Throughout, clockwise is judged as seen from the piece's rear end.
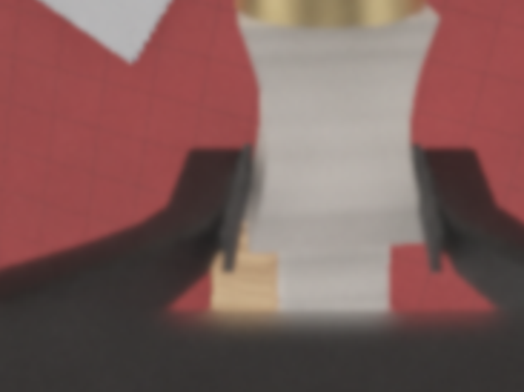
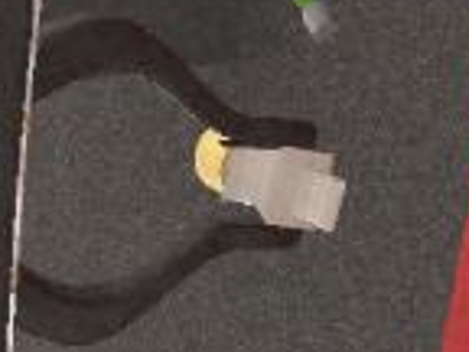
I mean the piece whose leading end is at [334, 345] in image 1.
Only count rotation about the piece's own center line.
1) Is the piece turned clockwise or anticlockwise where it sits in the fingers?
Anticlockwise
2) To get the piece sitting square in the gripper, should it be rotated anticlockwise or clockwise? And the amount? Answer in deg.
Clockwise, 7°
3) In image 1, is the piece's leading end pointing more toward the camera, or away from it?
Away
